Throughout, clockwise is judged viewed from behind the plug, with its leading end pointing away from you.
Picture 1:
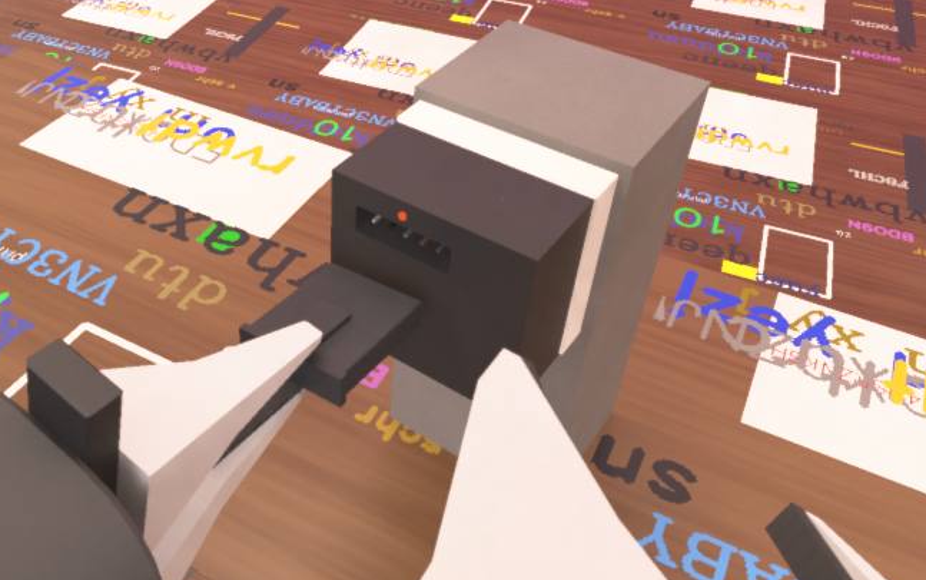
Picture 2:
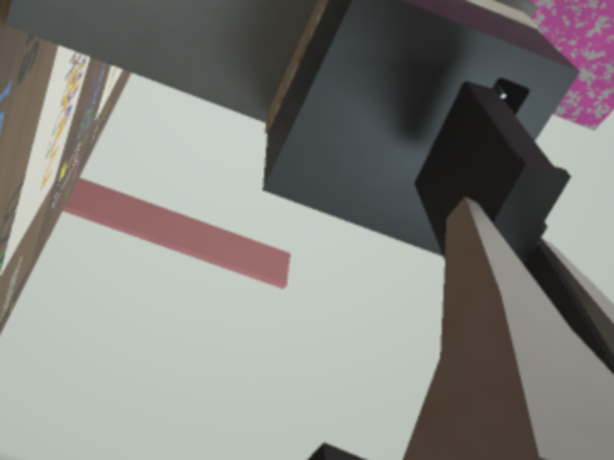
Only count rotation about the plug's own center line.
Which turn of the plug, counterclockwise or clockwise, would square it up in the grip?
clockwise

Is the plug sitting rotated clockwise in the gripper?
no

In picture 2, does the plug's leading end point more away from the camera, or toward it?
away
